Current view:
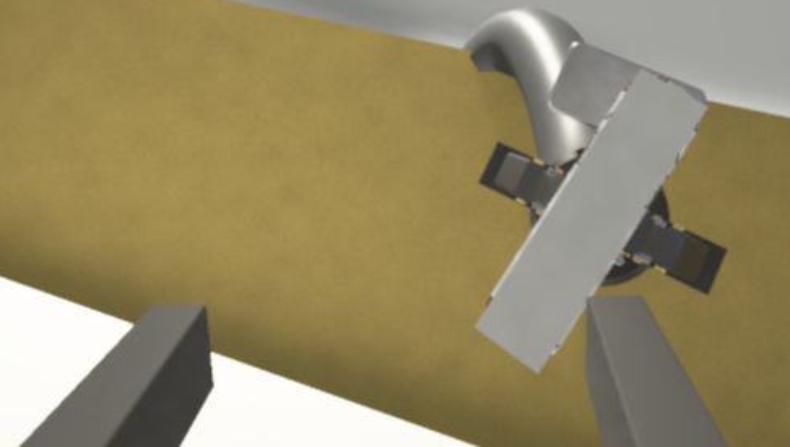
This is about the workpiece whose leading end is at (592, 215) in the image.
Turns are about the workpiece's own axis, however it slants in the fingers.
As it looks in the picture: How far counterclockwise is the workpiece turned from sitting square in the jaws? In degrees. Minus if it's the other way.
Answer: -8
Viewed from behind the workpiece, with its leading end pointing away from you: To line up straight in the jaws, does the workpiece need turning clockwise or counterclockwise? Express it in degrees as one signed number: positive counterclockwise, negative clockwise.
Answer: -8
